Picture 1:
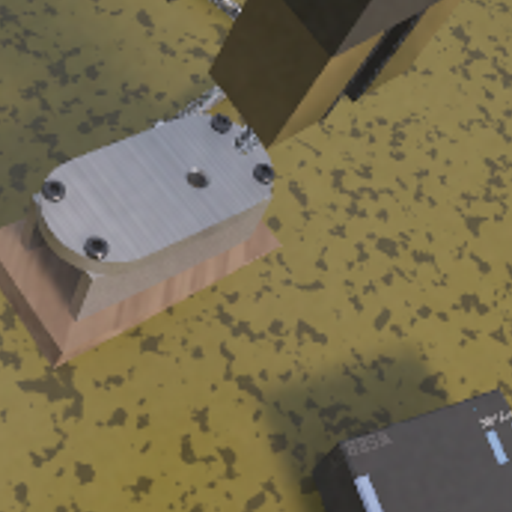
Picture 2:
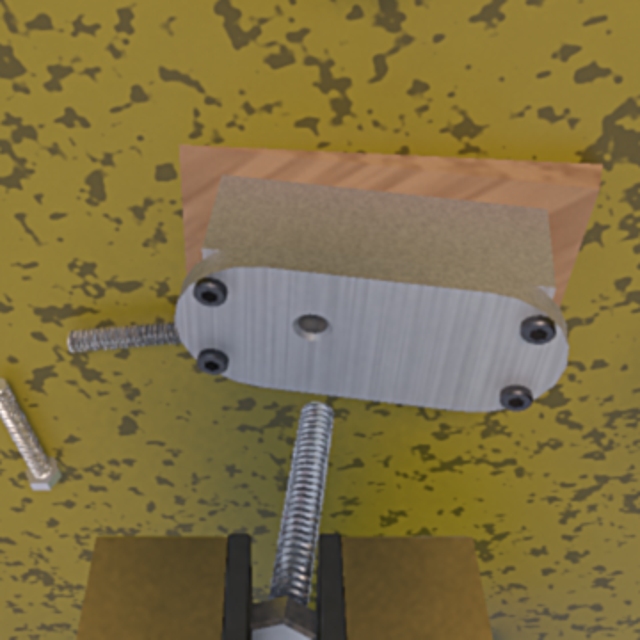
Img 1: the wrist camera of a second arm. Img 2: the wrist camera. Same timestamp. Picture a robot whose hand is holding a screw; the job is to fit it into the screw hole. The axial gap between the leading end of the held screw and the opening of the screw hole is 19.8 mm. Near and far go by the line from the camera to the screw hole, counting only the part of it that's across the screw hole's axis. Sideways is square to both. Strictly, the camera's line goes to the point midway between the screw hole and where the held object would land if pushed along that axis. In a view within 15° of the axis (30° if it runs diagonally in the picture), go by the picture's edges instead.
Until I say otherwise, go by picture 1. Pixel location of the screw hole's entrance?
(197, 177)
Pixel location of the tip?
(242, 145)
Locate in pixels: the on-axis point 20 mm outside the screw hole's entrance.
(226, 113)
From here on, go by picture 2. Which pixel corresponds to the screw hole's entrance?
(312, 327)
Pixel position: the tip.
(317, 412)
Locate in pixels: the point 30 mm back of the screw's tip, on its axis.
(283, 631)
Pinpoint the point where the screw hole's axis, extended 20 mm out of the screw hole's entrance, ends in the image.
(295, 448)
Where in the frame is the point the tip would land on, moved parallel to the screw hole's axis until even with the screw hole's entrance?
(332, 292)
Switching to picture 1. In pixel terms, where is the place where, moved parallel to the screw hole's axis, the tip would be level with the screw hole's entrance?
(211, 209)
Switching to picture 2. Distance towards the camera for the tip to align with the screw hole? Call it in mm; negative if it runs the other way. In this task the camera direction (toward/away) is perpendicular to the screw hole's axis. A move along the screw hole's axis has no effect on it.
-8
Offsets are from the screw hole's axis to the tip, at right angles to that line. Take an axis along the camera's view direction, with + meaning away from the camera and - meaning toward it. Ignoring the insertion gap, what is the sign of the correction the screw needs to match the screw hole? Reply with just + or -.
+
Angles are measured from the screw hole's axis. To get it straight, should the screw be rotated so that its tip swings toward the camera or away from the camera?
Toward the camera
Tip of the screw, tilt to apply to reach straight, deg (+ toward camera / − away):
12°
